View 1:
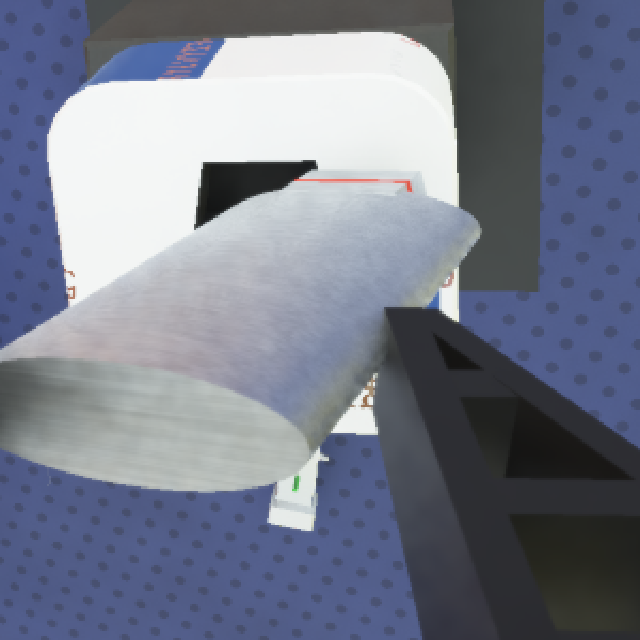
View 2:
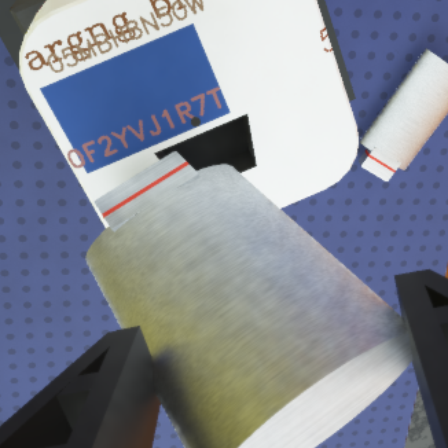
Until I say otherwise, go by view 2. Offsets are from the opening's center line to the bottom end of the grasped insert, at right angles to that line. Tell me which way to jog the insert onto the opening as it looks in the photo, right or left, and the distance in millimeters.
Right, 15.1 millimeters

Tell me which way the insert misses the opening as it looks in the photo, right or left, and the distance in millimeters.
Left, 15.1 millimeters

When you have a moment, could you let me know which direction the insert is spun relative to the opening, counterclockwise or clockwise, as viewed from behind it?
Counterclockwise

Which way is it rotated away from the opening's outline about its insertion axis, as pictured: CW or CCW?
CCW

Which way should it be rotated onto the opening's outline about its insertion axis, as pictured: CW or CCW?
CW

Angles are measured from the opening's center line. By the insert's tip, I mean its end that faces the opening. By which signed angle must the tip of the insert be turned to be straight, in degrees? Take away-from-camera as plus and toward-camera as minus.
+4°

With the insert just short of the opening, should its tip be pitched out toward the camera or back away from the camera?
Back away from the camera

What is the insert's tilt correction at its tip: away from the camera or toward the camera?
The tip needs 4° away from the camera.

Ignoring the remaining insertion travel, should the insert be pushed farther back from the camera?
No.

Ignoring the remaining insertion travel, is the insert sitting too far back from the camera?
Yes.

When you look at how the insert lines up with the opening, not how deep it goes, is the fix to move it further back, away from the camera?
No

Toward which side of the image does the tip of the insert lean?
Left
